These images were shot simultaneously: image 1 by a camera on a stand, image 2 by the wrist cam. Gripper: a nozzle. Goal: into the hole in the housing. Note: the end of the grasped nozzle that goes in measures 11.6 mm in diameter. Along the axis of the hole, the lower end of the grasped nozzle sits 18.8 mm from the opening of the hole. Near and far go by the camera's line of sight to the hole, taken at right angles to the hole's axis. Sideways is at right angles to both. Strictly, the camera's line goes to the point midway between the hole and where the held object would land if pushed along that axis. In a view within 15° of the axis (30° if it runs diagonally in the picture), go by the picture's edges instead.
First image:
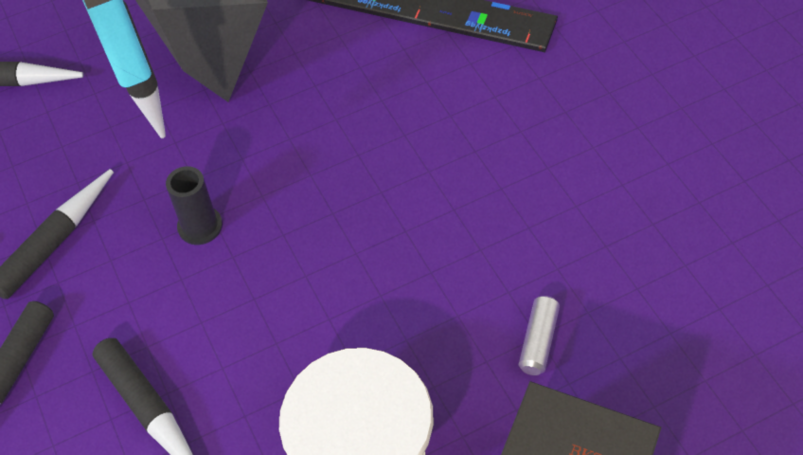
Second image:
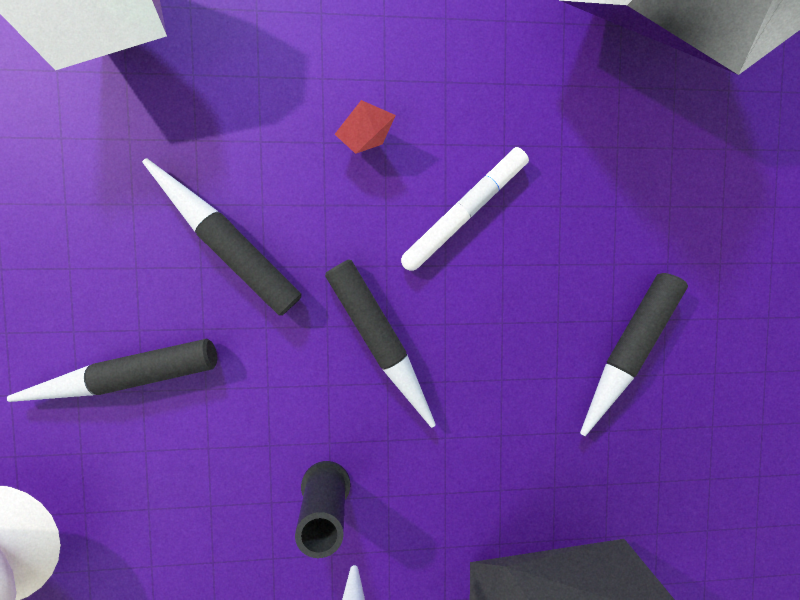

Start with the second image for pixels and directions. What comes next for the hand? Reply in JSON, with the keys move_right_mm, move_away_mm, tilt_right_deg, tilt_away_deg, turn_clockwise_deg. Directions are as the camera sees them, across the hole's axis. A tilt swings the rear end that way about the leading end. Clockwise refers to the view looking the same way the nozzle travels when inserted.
{"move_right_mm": -11.7, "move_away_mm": 2.1, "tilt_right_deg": 1, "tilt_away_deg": 2, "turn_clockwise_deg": 0}
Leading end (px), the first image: (162, 135)
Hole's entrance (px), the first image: (184, 181)
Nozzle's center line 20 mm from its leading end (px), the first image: (150, 105)
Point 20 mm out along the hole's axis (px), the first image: (174, 152)
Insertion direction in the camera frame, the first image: [0.05, 0.56, 0.83]
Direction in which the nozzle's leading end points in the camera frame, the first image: [0.07, 0.53, 0.84]
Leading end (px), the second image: (354, 569)
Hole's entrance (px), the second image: (319, 535)
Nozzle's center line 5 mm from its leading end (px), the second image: (354, 581)
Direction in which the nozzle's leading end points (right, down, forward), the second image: [-0.07, -0.04, 1.00]
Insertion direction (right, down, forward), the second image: [-0.08, -0.07, 0.99]
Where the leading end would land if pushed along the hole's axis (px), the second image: (354, 530)
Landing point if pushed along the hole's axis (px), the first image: (172, 163)
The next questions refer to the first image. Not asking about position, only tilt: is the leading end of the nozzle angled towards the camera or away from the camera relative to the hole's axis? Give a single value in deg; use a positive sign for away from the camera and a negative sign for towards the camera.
+1.0
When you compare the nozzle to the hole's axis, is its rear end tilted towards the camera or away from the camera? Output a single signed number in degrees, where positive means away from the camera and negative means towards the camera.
-1.0
